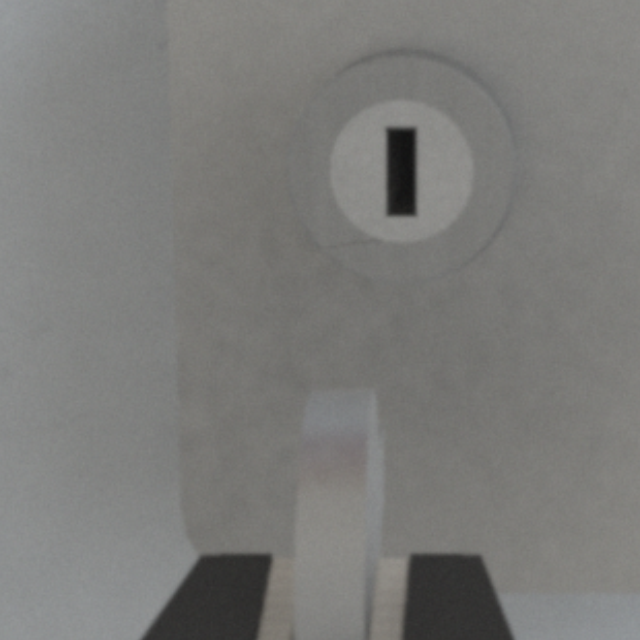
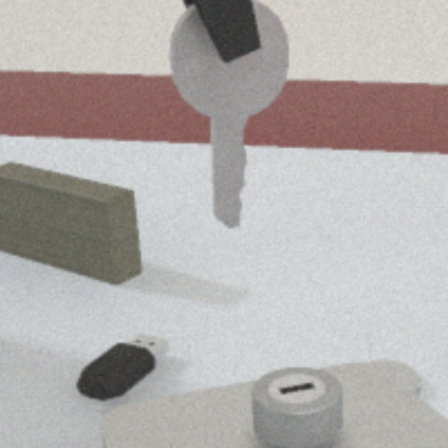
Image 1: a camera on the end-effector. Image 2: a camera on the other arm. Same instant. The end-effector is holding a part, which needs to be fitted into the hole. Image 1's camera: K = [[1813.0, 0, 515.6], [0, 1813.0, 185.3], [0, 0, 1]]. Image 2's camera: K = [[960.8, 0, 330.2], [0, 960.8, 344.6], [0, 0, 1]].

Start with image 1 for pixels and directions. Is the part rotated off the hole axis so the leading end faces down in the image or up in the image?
down
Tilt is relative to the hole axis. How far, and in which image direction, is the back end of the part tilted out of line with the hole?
2° to the right
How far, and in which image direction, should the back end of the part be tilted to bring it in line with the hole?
2° to the left
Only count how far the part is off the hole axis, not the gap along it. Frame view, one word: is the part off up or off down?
down
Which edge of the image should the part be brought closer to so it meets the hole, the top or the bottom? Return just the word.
top
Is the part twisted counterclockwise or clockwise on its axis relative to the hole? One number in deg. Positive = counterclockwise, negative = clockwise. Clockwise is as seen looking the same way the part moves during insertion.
0
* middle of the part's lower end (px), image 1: (367, 440)
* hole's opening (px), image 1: (401, 171)
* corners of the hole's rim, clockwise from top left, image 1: (385, 126), (416, 126), (417, 216), (386, 216)
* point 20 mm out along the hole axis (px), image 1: (387, 202)
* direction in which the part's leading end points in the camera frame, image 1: [-0.04, -0.12, 0.99]
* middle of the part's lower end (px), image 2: (232, 225)
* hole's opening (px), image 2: (297, 388)
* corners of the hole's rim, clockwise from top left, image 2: (277, 388), (311, 382), (316, 388), (281, 394)
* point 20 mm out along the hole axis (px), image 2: (295, 318)
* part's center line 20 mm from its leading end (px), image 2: (231, 140)
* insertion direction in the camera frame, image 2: [0.01, 0.88, 0.47]
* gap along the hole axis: 46.2 mm
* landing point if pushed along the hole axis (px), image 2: (242, 399)
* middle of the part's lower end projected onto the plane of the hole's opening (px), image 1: (404, 311)
